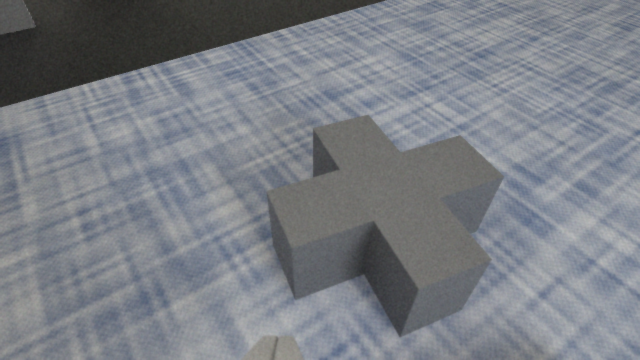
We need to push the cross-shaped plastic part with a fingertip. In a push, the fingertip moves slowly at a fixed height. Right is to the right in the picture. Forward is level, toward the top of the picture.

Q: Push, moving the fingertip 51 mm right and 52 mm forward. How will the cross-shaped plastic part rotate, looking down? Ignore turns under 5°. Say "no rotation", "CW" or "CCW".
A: CCW
